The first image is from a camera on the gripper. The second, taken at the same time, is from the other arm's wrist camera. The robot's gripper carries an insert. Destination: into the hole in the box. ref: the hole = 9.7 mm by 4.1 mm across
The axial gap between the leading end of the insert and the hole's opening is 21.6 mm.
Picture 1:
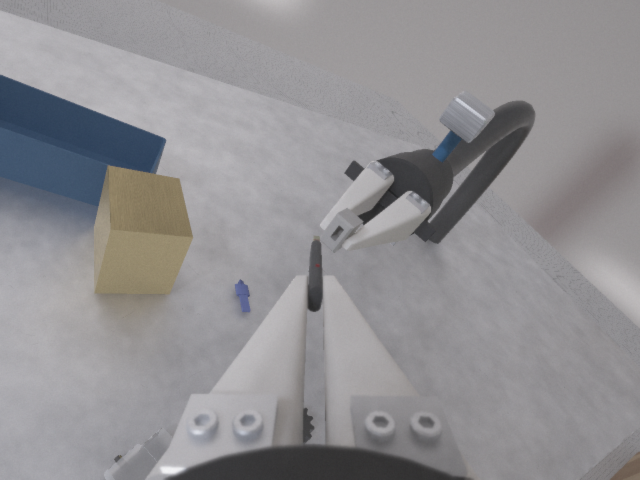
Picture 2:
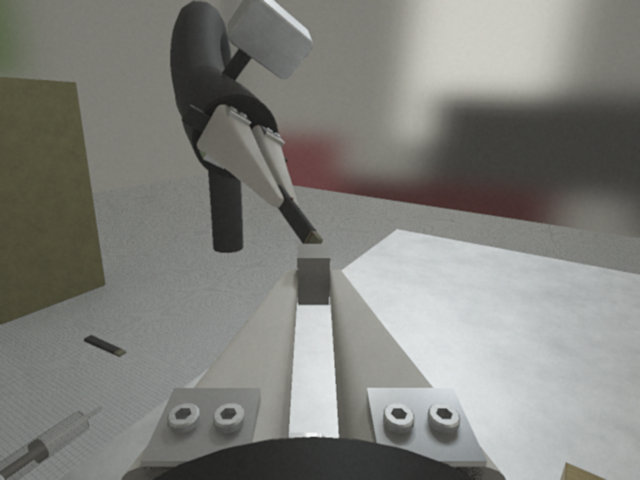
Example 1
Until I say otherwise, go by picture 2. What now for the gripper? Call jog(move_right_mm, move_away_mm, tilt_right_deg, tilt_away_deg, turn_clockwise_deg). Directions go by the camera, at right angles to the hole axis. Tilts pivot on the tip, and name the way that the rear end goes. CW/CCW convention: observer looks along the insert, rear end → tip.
jog(-2.3, -1.8, 23, 14, 26)
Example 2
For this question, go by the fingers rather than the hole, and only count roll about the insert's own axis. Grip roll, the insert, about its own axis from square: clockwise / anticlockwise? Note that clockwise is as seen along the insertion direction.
Clockwise
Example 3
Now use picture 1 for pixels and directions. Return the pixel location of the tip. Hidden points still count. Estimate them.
(315, 243)
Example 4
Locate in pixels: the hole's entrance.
(337, 233)
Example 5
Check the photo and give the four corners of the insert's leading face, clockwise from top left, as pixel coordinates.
(313, 235), (319, 236), (317, 251), (311, 250)
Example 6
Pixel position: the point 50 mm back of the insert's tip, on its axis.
(315, 287)
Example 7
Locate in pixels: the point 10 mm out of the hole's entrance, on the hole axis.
(329, 238)
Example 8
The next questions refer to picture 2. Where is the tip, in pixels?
(316, 247)
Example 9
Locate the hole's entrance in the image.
(311, 262)
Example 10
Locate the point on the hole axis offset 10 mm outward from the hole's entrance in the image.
(311, 253)
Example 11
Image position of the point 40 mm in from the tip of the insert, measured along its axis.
(288, 208)
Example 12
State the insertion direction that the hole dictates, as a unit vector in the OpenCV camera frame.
[0.00, 0.36, -0.93]
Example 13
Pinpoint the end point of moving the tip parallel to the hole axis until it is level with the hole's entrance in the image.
(317, 266)
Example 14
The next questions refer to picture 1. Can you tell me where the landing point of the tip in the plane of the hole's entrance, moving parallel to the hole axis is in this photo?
(332, 232)
